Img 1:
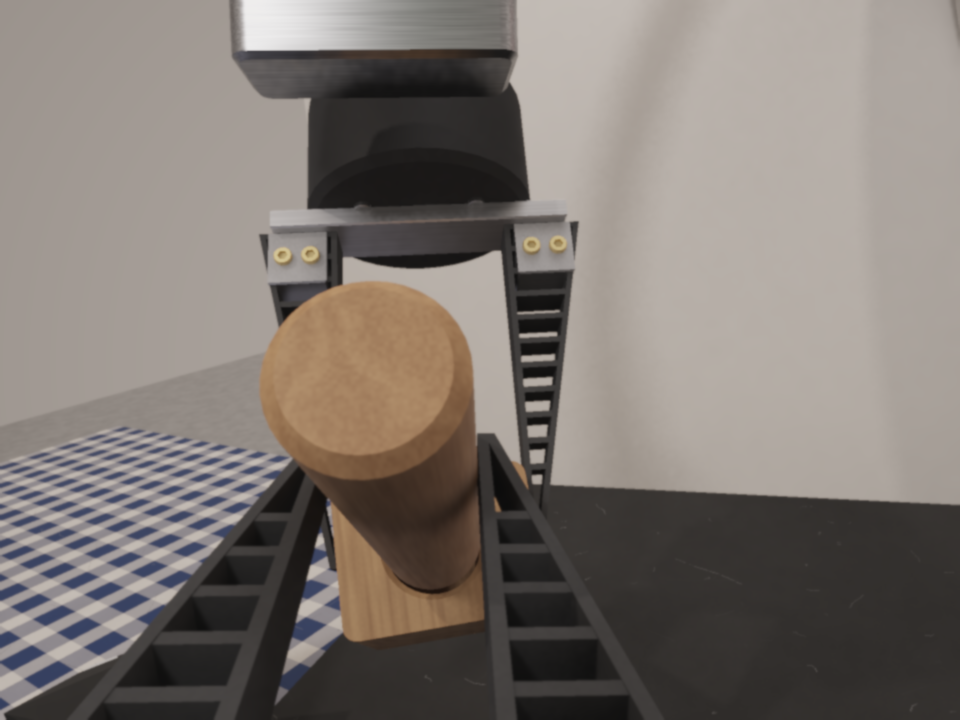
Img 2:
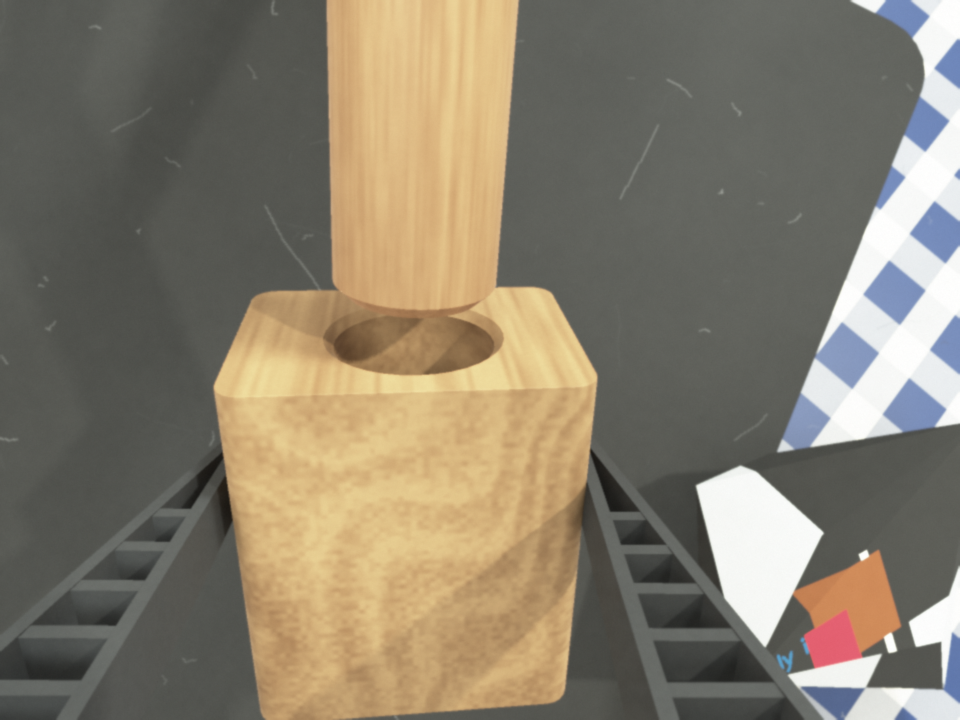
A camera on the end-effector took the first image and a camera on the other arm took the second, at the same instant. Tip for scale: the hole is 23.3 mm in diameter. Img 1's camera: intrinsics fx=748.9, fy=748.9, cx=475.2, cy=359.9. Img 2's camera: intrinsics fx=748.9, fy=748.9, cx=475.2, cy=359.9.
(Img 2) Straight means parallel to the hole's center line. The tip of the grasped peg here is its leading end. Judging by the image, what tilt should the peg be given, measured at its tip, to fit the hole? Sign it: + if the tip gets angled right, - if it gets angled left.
2.3°

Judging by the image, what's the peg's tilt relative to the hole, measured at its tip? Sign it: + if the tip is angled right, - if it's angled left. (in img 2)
-2.3°

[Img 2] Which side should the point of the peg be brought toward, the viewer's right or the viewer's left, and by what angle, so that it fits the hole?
The viewer's right, 2.3°
